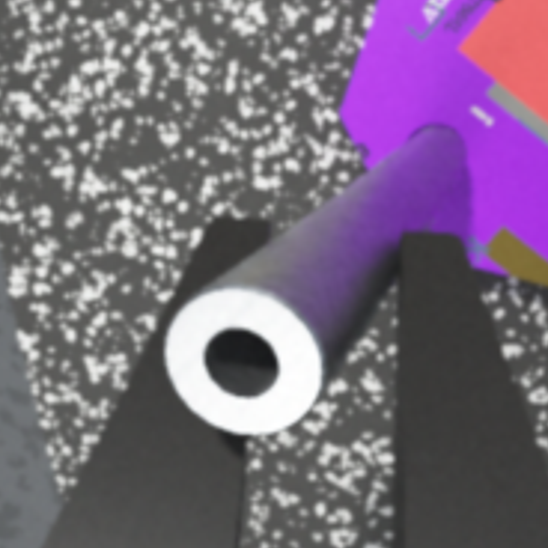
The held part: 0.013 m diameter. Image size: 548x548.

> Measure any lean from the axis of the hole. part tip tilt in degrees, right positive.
9
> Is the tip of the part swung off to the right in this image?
Yes.
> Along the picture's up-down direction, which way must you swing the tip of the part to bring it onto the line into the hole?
Downward
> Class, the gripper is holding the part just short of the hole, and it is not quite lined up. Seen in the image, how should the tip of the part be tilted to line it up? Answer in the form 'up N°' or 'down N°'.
down 3°
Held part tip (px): (437, 156)
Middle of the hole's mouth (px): (435, 154)
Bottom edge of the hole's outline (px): (435, 185)
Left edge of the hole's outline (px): (403, 154)
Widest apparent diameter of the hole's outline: 64 px
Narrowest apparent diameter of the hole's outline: 61 px
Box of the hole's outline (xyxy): [403, 123, 466, 185]
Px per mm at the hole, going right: 4.6
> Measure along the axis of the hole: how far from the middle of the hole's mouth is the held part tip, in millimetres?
Unclear when looking along the axis: roughly 6 to 27 mm. A look from the side would help.
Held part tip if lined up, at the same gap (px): (436, 157)
